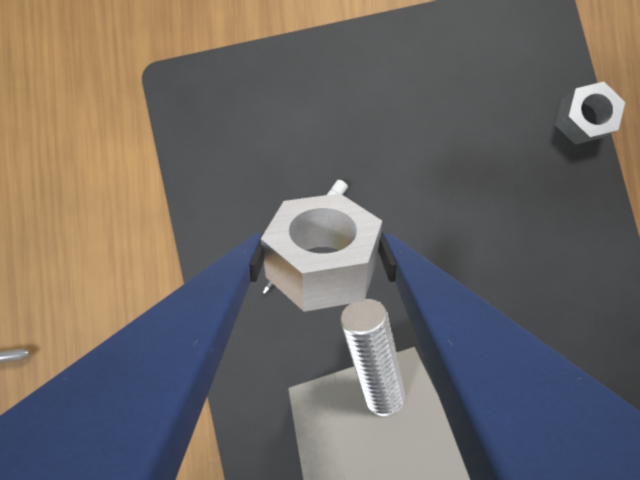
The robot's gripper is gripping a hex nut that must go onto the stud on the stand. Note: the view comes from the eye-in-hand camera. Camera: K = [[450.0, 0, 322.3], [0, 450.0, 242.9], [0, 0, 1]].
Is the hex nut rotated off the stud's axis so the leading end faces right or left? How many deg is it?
12 deg left
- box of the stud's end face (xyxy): [341, 299, 385, 331]
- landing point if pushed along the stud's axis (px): (349, 352)
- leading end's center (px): (322, 268)

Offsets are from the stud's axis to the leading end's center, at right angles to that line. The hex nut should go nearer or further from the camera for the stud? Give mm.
Further, 17.0 mm.
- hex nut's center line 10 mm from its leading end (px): (322, 246)
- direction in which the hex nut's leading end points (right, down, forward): [0.00, 0.72, 0.69]
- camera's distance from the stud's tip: 18.8 cm
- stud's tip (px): (363, 314)

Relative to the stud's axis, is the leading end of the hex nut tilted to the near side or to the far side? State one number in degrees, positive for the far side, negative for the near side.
9

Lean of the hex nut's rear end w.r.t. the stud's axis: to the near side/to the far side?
near side
